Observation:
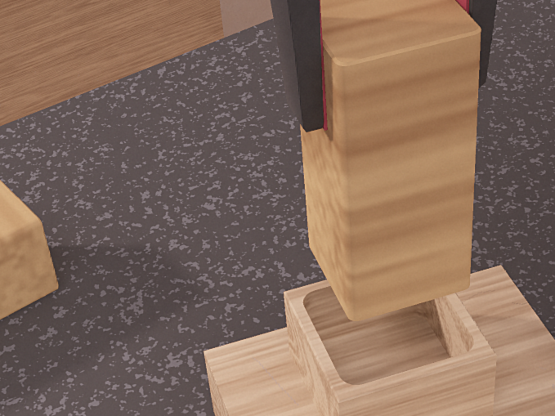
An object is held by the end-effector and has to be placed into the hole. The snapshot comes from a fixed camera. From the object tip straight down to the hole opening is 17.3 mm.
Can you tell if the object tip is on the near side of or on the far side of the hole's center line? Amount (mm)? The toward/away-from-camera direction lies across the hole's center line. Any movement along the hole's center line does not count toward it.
near side, 1 mm

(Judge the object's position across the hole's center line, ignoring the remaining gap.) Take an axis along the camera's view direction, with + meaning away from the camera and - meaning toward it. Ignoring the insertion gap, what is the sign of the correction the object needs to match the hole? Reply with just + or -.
+

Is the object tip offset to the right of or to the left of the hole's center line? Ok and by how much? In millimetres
right, 1 mm

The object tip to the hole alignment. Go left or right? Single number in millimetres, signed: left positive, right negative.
1

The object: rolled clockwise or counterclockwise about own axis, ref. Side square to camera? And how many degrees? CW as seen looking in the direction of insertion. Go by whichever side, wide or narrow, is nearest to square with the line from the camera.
counterclockwise, 21 deg

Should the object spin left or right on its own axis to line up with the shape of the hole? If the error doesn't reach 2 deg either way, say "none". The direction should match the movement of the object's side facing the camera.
none

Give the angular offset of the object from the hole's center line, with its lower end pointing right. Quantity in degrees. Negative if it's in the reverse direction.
0

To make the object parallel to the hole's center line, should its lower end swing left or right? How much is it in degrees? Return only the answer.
0 deg

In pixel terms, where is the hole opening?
(386, 321)

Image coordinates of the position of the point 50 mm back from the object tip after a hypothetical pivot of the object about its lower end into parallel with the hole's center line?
(383, 58)

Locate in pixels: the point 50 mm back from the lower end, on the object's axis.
(383, 58)
